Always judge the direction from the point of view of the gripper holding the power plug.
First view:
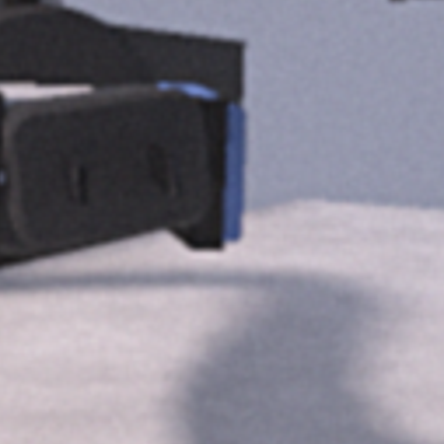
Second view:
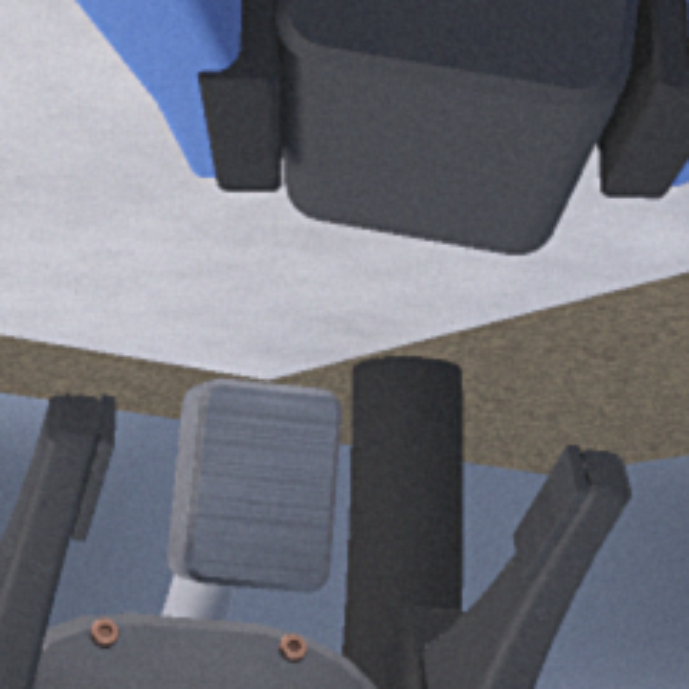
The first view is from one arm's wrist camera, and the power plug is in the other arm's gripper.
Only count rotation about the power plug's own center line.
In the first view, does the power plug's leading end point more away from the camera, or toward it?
Toward

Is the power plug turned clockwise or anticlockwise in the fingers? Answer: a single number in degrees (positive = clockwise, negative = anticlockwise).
10

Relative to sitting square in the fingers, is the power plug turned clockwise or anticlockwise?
Clockwise
